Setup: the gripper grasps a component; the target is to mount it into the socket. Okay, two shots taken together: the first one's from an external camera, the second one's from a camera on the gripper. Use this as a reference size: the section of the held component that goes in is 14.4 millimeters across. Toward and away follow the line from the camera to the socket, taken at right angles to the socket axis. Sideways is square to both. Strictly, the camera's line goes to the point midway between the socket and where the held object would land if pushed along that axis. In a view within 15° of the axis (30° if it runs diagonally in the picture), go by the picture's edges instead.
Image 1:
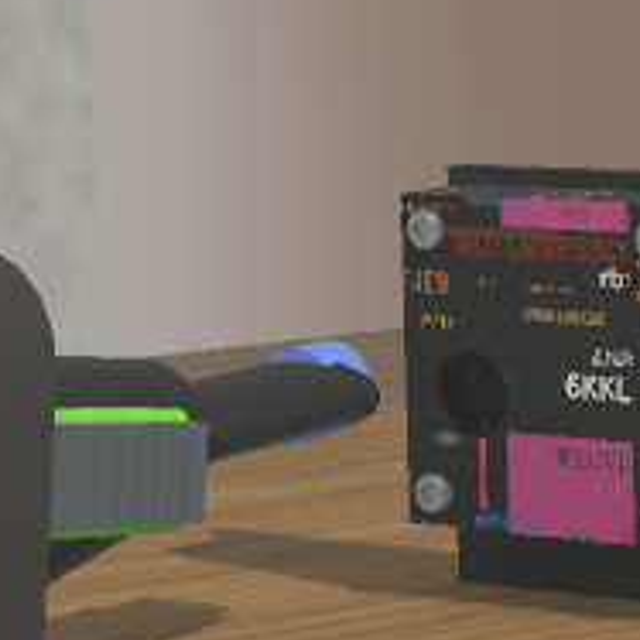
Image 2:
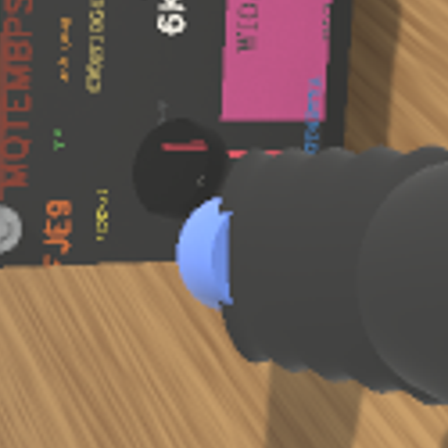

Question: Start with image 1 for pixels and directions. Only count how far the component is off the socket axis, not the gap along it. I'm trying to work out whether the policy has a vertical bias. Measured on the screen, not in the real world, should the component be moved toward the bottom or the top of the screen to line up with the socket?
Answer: Bottom
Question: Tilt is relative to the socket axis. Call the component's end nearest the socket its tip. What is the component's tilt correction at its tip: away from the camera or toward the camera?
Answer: The tip needs 8° toward the camera.
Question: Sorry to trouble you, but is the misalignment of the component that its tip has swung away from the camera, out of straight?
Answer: Yes
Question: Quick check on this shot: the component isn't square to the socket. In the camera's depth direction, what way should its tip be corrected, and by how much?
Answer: Toward the camera, 8°
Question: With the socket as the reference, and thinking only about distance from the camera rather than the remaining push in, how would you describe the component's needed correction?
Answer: Closer to the camera
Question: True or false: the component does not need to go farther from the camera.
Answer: True
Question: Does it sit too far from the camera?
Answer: Yes.
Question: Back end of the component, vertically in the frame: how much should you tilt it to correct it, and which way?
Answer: 2°, up
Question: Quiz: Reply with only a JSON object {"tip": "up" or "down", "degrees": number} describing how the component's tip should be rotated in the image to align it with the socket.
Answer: {"tip": "down", "degrees": 2}
